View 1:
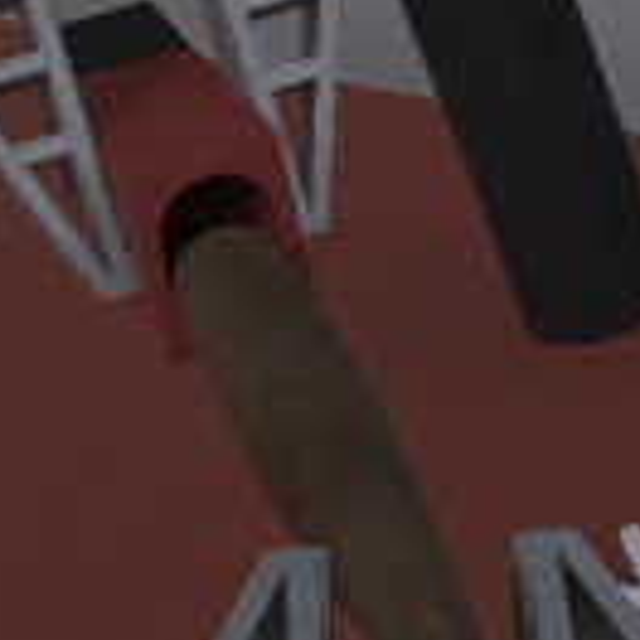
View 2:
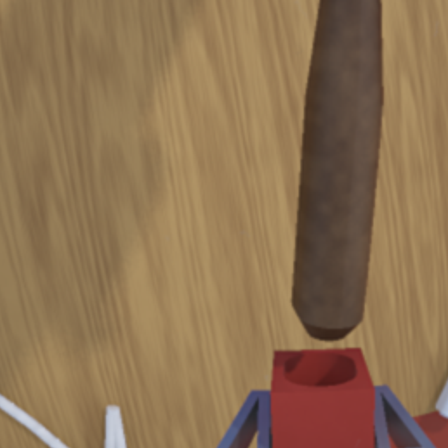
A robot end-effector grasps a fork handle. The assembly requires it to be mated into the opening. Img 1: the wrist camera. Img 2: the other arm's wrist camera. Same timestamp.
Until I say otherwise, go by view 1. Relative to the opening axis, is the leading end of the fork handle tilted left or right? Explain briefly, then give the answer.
Leading end at (236, 291)
50 mm back along its center line: (341, 481)
If it were straight, that would be at (415, 530)
The difference has a component of 73.1 px left
At about 12.31 px/mm, that's 73.1 / 12.31 = 5.9 mm
Its tail end leans asin(5.9 / 50) = 7° that way, so its leading end points right
Answer: Right
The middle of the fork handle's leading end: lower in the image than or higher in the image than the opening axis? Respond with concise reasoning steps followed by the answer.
Leading end at (236, 291), opening at (224, 252)
Gap along the axis ≈ 7.1 mm
Pushed straight in, it lands at (217, 266)
Its miss has a component of 13.0 px down in the image
Scale that way ≈ 8.68 px/mm
Offset = 13.0 / 8.68 = 1.5 mm
Answer: Lower
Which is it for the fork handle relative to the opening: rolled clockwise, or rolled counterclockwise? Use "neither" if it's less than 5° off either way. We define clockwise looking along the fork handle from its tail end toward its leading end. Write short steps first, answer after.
Across its leading end, its midline runs from (205, 307) to (267, 276)
Matched to the opening, that would run from (202, 301) to (269, 282)
So it's rolled about 11° counterclockwise
Answer: Counterclockwise
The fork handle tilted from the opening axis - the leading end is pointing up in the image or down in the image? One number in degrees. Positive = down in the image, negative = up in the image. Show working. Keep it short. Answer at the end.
Leading end at (236, 291)
50 mm back along its center line: (341, 481)
If it were straight, that would be at (415, 530)
The difference has a component of 57.8 px up in the image
At about 10.94 px/mm, that's 57.8 / 10.94 = 5.3 mm
Its tail end leans asin(5.3 / 50) = 6° that way, so its leading end points down in the image
Answer: 6
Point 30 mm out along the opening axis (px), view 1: (314, 370)
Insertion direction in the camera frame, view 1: [-0.32, -0.17, 0.93]
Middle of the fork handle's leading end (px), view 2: (324, 329)
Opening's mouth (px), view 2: (319, 368)
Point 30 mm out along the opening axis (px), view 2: (315, 206)
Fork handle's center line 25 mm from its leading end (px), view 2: (336, 196)
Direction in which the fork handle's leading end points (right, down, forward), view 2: [-0.06, 0.99, 0.15]
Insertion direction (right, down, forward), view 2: [0.03, 1.00, 0.03]
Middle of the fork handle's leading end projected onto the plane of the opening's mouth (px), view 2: (325, 365)
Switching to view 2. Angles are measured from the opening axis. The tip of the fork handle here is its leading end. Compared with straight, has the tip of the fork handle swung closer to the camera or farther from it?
farther
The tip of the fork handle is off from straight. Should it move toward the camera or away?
toward
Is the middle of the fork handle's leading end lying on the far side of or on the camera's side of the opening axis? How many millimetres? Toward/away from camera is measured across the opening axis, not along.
1.3 mm to the far side
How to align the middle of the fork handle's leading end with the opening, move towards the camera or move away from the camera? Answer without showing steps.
Towards
